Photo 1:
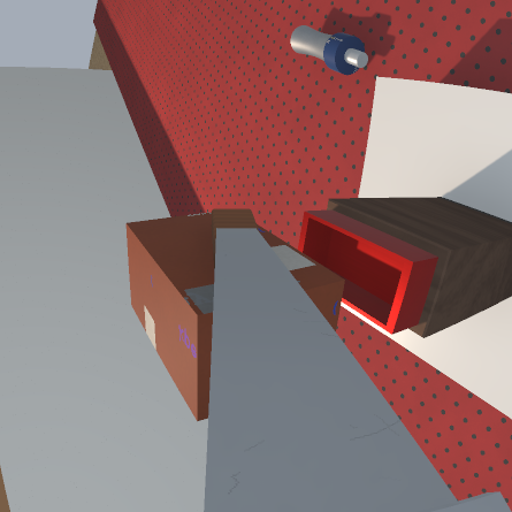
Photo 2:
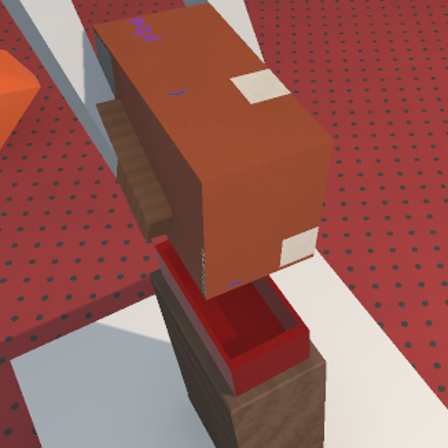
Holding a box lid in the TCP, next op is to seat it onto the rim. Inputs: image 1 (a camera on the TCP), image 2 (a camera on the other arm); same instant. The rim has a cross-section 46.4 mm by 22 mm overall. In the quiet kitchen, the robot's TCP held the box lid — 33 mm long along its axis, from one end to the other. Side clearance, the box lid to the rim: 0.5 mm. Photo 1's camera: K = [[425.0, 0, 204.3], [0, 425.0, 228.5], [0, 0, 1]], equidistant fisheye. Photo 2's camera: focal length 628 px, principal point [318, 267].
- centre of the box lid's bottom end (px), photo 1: [276, 283]
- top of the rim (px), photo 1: [345, 267]
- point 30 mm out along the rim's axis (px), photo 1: [266, 280]
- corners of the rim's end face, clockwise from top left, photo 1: [304, 210], [413, 262], [391, 334], [293, 270]
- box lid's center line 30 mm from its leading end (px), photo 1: [166, 307]
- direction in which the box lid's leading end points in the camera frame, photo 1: [0.92, -0.13, 0.38]
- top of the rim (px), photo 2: [227, 285]
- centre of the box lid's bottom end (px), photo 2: [208, 201]
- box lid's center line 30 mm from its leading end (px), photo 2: [206, 91]
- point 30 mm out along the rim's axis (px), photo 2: [213, 205]
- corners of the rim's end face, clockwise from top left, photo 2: [154, 245], [225, 215], [309, 330], [230, 371]
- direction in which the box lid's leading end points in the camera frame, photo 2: [-0.12, 0.63, 0.77]
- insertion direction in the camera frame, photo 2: [-0.01, 0.63, 0.78]
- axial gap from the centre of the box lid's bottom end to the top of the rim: 28.8 mm
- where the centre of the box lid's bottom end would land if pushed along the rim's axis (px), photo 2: [222, 278]
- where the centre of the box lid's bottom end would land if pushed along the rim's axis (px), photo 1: [351, 270]

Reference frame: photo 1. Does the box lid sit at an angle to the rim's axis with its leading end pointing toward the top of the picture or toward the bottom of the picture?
up

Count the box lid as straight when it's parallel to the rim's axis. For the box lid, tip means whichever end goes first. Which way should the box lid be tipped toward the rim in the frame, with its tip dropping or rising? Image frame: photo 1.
dropping

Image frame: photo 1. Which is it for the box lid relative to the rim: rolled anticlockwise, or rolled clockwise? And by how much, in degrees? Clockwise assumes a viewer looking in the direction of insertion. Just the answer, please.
0°

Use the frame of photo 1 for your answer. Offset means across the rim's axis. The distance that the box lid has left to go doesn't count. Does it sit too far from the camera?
No.

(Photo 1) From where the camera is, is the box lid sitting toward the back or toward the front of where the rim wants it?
front

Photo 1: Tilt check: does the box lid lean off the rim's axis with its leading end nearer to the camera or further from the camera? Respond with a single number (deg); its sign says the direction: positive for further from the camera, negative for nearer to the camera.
-6

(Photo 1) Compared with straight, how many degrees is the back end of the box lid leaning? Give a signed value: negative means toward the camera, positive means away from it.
+6°
